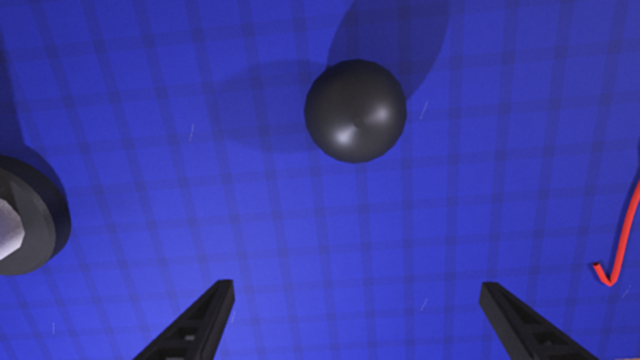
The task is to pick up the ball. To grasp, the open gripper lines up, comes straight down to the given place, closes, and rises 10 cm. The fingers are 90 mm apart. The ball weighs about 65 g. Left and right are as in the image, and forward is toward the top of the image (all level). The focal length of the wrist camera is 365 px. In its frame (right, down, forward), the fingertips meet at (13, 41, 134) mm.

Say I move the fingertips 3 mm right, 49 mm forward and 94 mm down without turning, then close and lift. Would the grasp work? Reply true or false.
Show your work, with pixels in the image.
Open fingertips: (273, 113) and (434, 112)
Their height above the table: 37 mm
Way in: clear.
The fingers overlap it by 22 mm from their tips.
Width at the pads: 56 mm
Once gripped, the pads press on it about 10° from head-on.
Weight: about 65 g
Center of mass: (355, 112), 1 mm horizontally from the middle of where it's gripped
The pads can hold that.
Answer: true
